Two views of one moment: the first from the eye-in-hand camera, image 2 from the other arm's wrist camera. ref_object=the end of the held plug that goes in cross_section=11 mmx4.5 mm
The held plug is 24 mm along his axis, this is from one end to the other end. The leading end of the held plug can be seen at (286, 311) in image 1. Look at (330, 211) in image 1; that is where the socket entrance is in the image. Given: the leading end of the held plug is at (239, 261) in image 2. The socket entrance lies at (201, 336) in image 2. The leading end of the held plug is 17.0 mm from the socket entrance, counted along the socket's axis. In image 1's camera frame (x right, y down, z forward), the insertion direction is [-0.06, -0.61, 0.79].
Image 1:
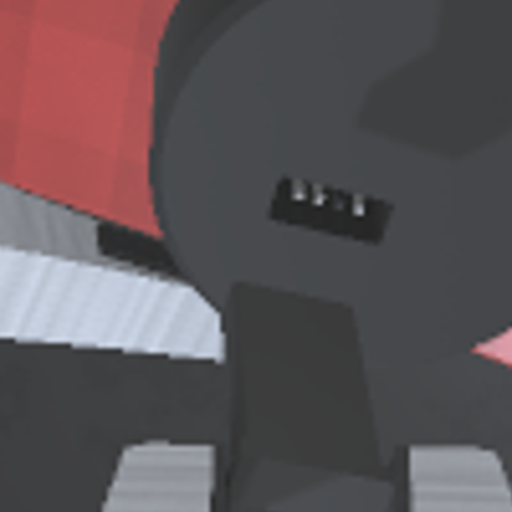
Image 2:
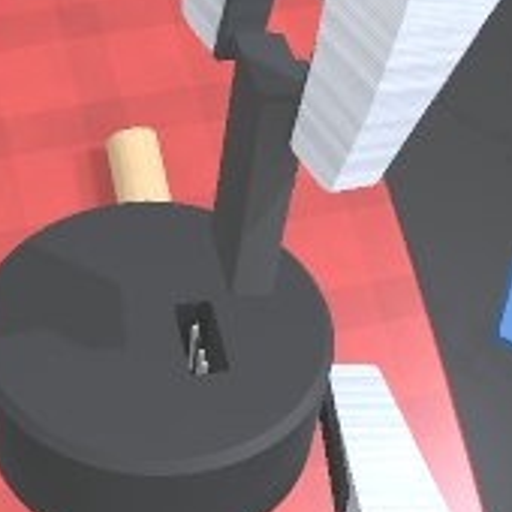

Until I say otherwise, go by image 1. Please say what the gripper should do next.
Tilt the held plug's back end 4° towards the camera, pivoting on its tip. Move the held plug 4.9 mm right. Then push it straight in.
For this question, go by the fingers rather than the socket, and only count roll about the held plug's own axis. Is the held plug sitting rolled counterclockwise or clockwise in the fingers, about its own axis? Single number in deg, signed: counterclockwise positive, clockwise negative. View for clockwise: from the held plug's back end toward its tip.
-17
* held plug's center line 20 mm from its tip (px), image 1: (306, 457)
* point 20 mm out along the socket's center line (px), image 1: (344, 320)
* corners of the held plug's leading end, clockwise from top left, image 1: (233, 277), (354, 304), (338, 344), (218, 319)
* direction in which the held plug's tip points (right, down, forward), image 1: [-0.09, -0.66, 0.75]
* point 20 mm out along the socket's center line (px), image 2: (214, 214)
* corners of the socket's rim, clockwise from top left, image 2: (173, 304), (210, 300), (230, 370), (190, 375)
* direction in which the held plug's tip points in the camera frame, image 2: [-0.07, 0.68, 0.73]
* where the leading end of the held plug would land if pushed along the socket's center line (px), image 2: (225, 363)
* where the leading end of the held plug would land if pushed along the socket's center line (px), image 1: (280, 219)
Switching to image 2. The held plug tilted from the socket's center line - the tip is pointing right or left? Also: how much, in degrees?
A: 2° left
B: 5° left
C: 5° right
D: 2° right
A
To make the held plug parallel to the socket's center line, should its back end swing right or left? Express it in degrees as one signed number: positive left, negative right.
2
